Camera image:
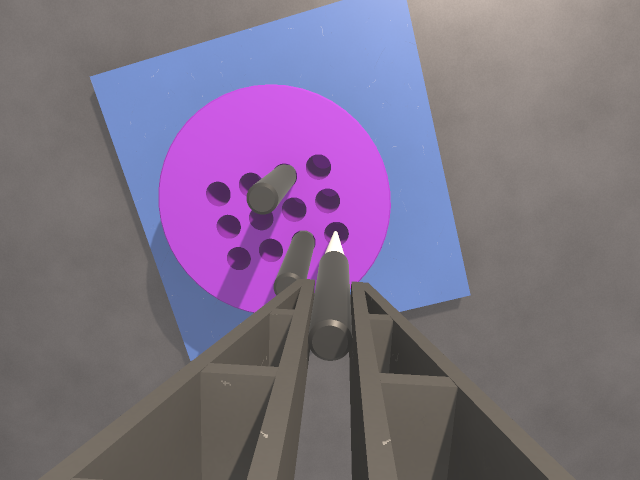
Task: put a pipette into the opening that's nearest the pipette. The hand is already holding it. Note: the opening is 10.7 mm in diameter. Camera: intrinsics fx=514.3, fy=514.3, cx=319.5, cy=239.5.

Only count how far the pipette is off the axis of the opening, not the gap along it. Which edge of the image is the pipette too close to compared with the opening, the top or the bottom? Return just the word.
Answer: top
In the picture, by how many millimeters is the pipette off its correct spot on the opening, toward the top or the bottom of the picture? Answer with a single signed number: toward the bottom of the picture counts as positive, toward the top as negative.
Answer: -0.8 mm
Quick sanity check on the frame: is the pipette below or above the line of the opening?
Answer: Above
